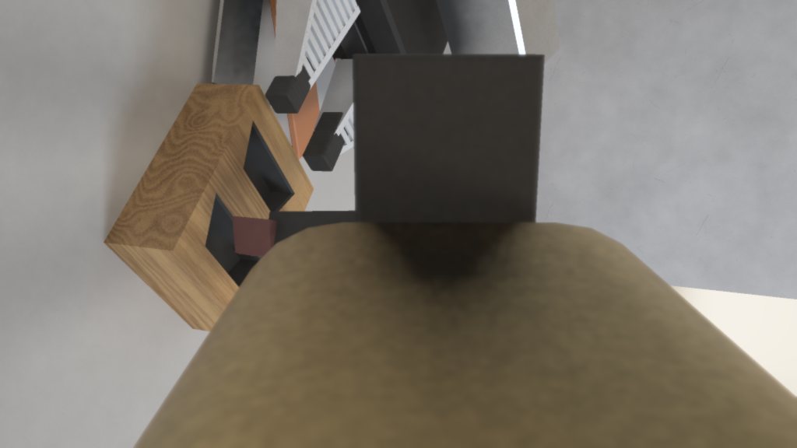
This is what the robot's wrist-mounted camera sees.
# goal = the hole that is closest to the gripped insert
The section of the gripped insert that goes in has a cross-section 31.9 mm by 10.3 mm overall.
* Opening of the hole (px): (233, 249)
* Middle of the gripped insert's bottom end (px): (257, 239)
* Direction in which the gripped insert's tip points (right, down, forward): [-0.94, -0.09, 0.33]
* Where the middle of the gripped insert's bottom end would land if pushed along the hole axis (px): (222, 235)
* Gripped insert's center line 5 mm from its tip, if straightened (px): (271, 240)

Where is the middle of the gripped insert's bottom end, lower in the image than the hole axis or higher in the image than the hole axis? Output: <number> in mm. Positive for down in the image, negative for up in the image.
-4

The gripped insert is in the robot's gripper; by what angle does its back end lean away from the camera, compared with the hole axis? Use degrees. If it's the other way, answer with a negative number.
0

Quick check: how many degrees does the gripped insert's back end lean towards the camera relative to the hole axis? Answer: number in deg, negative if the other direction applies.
0

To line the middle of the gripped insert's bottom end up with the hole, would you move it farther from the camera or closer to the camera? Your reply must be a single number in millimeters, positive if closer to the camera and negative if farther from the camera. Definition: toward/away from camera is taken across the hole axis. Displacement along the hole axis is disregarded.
-7

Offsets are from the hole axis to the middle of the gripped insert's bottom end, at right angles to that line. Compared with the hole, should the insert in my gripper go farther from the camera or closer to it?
It should go farther from the camera.

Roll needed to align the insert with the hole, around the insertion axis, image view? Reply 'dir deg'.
cw 28

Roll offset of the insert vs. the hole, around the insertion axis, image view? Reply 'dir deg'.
ccw 28
